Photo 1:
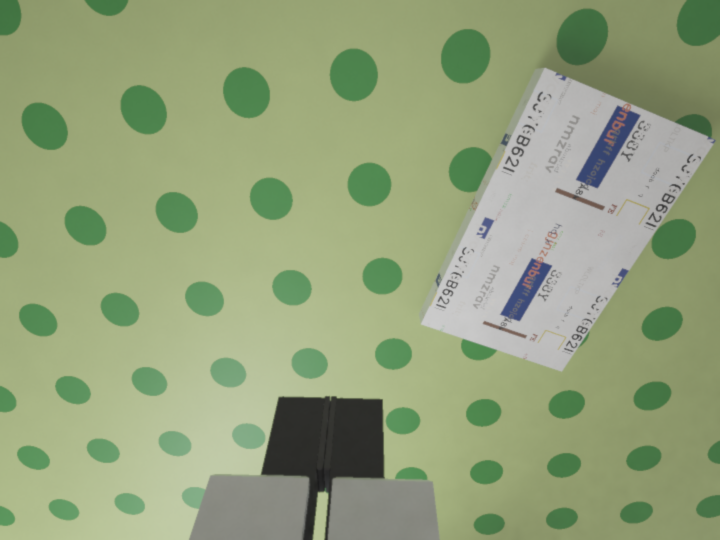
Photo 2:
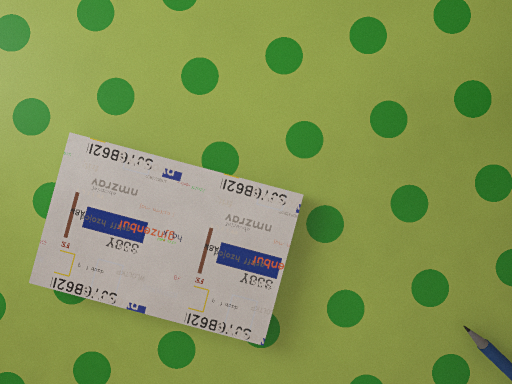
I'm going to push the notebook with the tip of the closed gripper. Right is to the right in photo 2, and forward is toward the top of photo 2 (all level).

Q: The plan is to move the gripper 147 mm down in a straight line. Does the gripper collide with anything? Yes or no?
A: Yes
